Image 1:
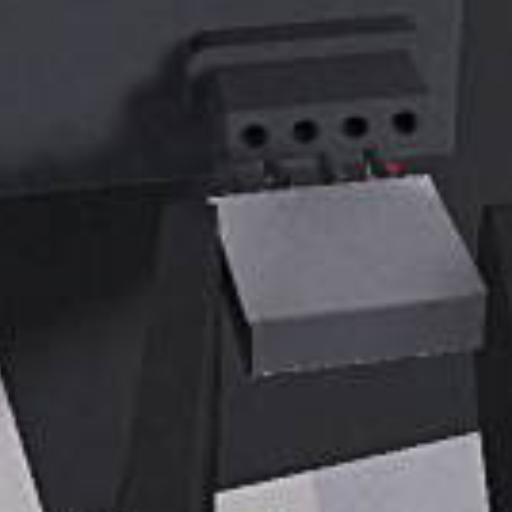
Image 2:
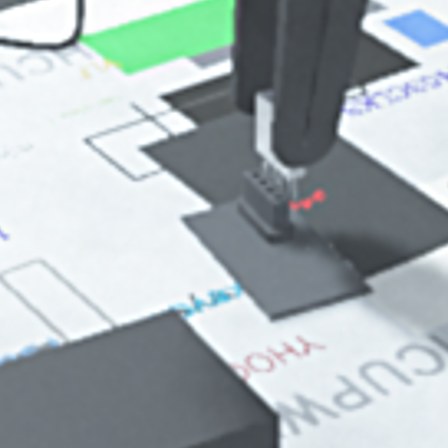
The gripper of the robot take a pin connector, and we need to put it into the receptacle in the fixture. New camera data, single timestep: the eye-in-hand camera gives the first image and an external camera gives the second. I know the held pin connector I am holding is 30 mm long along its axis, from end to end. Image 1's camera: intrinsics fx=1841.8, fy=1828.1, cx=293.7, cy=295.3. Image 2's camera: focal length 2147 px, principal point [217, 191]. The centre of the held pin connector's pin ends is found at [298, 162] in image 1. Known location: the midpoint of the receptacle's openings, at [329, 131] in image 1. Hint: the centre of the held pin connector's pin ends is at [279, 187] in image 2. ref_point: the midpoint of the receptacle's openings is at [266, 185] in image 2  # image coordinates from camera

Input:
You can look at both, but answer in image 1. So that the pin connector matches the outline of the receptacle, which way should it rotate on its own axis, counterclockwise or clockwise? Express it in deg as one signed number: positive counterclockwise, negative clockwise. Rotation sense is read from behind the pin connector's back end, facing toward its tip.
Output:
0
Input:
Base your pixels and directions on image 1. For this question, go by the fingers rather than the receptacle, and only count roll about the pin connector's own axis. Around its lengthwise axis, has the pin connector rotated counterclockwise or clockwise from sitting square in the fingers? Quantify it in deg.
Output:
0°
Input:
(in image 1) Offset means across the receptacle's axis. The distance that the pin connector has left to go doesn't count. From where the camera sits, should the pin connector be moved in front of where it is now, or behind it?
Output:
in front
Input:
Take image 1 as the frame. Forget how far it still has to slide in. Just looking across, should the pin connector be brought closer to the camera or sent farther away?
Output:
closer
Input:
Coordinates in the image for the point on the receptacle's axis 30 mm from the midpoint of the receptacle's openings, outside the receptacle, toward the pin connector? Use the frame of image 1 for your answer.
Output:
[398, 300]
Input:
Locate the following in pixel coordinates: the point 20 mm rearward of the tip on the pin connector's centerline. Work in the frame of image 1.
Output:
[342, 271]
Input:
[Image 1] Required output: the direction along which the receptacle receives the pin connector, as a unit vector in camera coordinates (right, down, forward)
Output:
[-0.18, -0.56, 0.81]
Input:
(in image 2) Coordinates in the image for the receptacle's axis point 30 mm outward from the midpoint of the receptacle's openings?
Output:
[269, 105]
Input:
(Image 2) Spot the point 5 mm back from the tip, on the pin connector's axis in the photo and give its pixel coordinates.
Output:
[280, 174]
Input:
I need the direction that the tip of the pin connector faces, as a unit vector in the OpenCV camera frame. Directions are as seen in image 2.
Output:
[-0.01, 0.86, 0.52]
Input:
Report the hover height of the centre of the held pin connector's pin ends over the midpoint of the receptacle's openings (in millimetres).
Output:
0
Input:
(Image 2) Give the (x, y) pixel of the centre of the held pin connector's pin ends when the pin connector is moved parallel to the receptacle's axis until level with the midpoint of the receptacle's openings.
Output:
[279, 188]
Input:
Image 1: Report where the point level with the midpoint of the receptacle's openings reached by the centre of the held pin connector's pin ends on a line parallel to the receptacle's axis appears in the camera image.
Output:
[297, 160]
